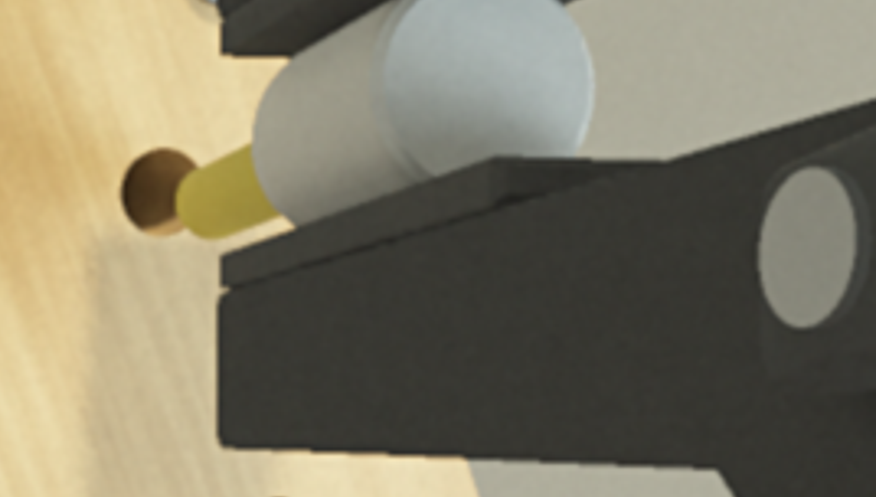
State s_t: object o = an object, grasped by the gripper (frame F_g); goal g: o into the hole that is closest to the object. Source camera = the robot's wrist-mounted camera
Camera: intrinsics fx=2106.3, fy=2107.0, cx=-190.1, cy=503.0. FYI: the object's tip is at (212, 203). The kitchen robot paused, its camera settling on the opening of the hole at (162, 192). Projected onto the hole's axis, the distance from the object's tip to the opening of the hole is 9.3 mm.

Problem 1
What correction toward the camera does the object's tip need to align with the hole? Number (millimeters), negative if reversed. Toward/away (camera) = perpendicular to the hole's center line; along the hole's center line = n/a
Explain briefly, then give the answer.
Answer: Tip at (212, 203), hole at (162, 192)
Gap along the axis ≈ 9.3 mm
Pushed straight in, it lands at (169, 197)
Its miss has a component of 7.6 px away from the camera
Scale that way ≈ 13.56 px/mm
Offset = 7.6 / 13.56 = 0.6 mm
Answer: 0.6

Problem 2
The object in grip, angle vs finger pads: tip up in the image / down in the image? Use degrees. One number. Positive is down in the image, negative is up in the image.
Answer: 0

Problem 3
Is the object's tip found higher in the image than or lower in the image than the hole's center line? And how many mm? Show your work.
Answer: Tip at (212, 203), hole at (162, 192)
Gap along the axis ≈ 9.3 mm
Pushed straight in, it lands at (169, 197)
Its miss has a component of 4.4 px down in the image
Scale that way ≈ 14.27 px/mm
Offset = 4.4 / 14.27 = 0.3 mm
Answer: 0.3 mm lower

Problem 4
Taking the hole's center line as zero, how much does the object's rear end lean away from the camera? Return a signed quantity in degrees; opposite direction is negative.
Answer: -1
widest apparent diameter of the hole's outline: 90 px
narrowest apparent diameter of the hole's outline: 85 px
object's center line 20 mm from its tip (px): (325, 153)
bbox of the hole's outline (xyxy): [119, 147, 205, 237]
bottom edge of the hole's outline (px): (156, 236)
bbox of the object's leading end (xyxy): [176, 165, 248, 240]
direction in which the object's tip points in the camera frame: [-0.14, 0.00, 0.99]
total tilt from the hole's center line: 10°
